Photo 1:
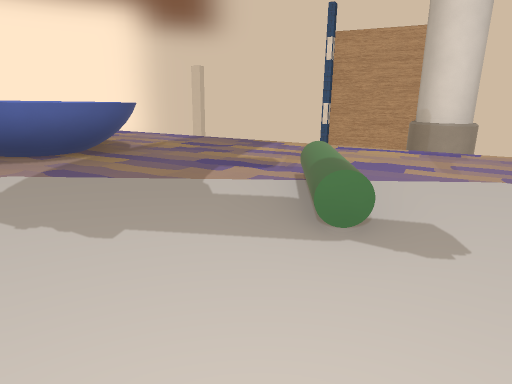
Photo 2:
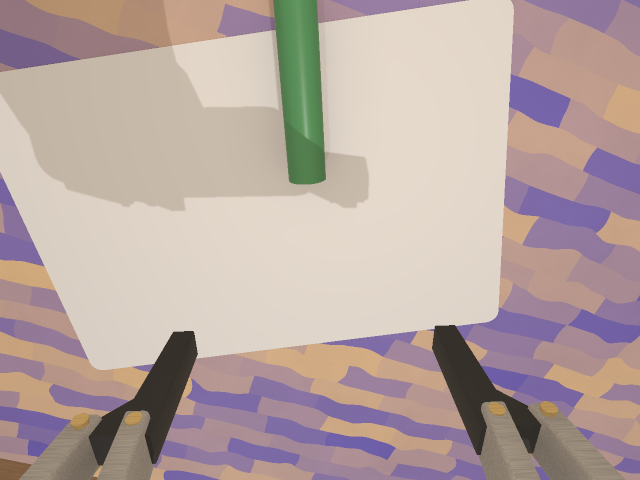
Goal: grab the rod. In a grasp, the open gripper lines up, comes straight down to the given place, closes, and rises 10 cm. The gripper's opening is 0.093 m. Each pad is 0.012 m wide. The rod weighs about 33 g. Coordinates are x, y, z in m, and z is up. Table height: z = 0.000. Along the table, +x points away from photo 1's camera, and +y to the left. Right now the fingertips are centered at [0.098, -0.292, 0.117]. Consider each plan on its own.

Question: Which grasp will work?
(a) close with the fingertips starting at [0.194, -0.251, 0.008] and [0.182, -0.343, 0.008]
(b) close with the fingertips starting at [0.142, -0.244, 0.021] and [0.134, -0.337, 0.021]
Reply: (a)

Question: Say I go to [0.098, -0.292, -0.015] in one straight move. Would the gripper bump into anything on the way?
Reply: Yes.

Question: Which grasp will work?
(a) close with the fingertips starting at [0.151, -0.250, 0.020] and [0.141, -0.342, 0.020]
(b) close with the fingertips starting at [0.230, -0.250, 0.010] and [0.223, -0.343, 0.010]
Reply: (b)

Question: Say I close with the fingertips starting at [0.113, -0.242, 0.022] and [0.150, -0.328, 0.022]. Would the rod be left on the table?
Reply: Yes

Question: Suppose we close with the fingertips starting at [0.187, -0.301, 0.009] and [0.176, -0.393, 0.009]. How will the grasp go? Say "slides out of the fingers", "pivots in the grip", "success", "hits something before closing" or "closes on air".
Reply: hits something before closing

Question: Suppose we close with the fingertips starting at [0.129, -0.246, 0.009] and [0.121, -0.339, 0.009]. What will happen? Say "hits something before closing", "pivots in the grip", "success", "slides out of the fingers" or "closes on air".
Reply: closes on air
